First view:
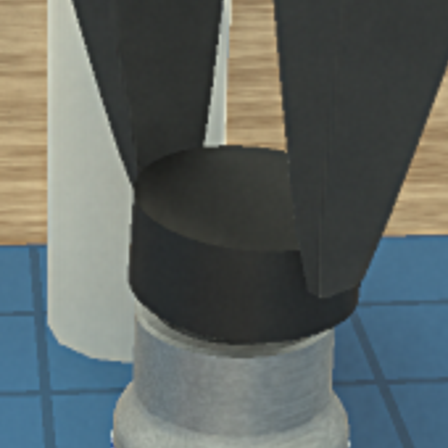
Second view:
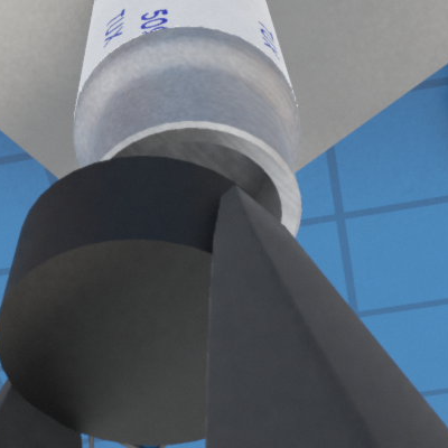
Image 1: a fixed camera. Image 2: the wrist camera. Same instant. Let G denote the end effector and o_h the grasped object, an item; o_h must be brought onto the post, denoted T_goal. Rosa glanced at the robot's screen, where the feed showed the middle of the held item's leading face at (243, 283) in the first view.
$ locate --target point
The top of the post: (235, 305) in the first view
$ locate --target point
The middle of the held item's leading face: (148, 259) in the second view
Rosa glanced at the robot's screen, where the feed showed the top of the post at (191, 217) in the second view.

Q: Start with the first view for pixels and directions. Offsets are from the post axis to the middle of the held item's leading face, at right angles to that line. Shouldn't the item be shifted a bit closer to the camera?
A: No
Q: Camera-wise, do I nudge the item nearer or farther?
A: farther
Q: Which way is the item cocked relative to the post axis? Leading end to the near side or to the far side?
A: far side
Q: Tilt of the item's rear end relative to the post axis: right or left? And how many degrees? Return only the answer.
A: right, 3°
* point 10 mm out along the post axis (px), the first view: (236, 254)
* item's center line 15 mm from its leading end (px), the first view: (250, 206)
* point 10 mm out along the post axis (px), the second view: (193, 260)
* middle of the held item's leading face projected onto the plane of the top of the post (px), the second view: (148, 225)
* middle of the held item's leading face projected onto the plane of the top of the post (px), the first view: (241, 323)
